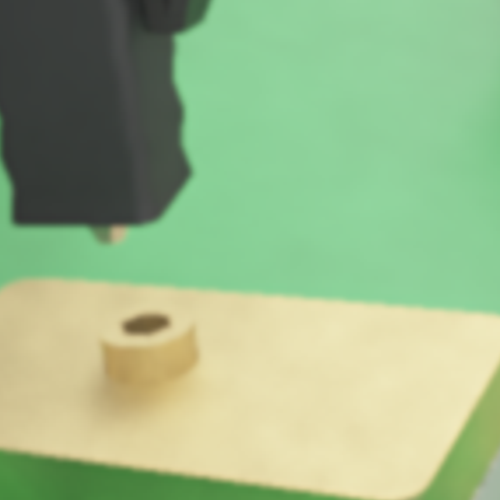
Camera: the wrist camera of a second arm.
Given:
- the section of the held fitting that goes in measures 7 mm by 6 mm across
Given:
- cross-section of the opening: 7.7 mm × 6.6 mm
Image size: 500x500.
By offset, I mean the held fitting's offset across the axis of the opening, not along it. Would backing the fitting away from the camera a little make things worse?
No
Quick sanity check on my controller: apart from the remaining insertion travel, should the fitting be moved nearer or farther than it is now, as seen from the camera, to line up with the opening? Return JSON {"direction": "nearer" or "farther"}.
{"direction": "farther"}
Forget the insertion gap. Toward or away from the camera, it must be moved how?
Away from the camera
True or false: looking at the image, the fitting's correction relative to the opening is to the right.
True
